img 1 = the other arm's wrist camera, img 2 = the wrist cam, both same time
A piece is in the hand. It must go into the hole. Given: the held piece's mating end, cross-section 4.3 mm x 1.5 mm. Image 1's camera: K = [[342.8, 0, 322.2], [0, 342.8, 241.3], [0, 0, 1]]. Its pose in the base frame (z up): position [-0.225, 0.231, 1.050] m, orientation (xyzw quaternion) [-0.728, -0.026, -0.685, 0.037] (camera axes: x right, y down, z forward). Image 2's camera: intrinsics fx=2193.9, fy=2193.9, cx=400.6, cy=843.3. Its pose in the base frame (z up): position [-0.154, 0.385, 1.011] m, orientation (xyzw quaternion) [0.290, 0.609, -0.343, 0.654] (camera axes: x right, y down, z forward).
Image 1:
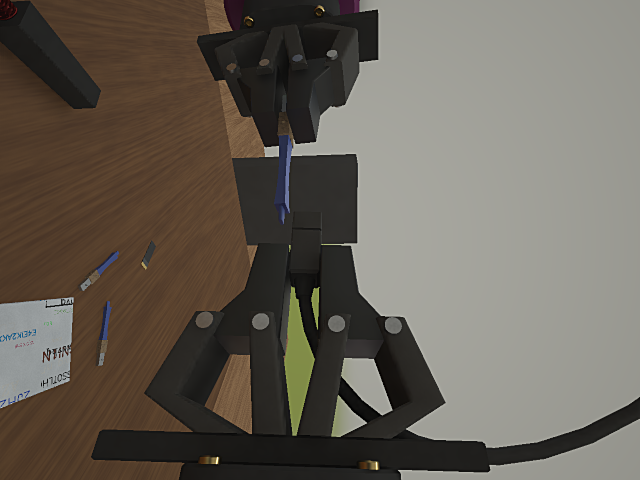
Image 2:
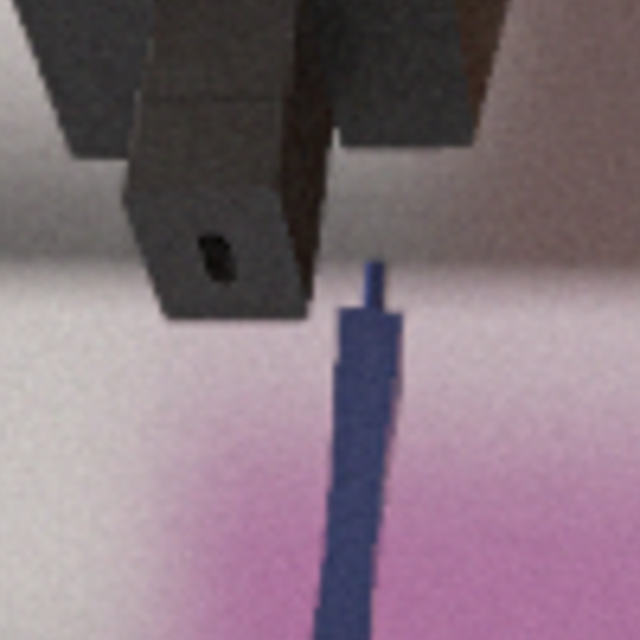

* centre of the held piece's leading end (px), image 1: (281, 222)
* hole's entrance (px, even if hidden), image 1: (308, 222)
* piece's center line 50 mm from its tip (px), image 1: (286, 125)
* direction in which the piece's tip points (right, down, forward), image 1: [0.01, 0.89, -0.46]
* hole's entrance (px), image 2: (218, 258)
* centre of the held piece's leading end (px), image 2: (376, 280)
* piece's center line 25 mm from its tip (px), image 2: (348, 589)
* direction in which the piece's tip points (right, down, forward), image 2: [0.06, -0.86, 0.51]
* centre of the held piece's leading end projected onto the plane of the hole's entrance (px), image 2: (377, 270)
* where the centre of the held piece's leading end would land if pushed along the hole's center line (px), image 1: (280, 223)

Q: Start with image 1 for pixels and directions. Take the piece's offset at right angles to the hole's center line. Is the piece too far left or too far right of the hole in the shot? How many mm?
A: Left, 10 mm

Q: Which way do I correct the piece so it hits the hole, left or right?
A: right

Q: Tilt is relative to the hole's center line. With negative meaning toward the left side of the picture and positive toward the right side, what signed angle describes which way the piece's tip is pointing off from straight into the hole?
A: +3°

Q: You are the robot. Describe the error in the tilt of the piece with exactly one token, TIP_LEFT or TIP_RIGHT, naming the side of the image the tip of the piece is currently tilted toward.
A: TIP_RIGHT

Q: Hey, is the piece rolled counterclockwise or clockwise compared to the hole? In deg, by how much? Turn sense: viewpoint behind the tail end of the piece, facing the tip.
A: Can't tell exactly from this view: somewhere between 22° clockwise and 10° counterclockwise. I'd look again from closer, or from another side.

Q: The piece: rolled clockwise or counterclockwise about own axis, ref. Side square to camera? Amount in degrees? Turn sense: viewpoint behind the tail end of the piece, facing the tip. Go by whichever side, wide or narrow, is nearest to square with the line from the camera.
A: Can't tell exactly from this view: somewhere between 34° clockwise and 1° counterclockwise. A closer look or another angle would help.

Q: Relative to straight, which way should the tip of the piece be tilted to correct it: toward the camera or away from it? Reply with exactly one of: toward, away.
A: toward

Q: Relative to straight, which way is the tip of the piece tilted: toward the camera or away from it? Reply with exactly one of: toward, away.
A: away

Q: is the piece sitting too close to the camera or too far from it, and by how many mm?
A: too far from the camera, 3 mm

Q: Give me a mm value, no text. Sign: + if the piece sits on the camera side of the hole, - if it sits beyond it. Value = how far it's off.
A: -3

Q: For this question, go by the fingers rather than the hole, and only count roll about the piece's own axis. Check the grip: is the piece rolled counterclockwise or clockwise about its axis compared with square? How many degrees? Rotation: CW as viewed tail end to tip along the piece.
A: Unclear from this view: probably between 12° clockwise and 19° counterclockwise. A closer look or another angle would help.

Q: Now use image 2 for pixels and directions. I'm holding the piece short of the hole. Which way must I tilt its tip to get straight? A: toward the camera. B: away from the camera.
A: A

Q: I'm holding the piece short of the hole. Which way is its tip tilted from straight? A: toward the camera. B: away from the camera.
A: B

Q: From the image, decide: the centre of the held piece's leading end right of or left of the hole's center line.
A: right
